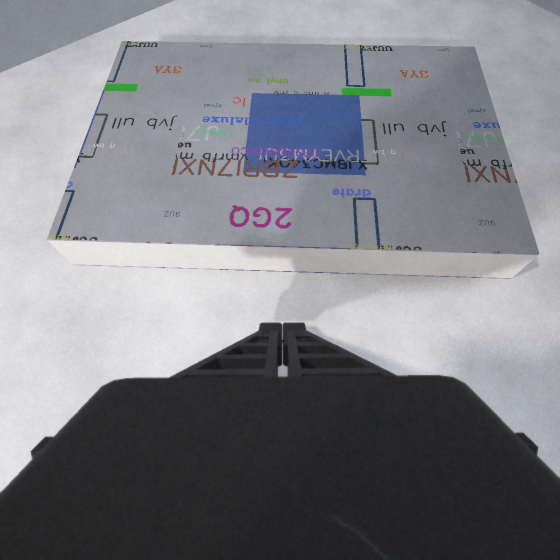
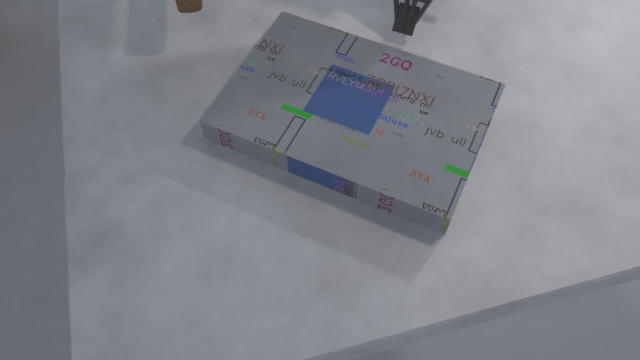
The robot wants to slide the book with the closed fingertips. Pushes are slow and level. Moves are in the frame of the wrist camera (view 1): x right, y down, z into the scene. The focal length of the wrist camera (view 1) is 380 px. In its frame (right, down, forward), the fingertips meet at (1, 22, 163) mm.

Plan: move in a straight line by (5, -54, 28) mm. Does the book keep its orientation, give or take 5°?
Yes
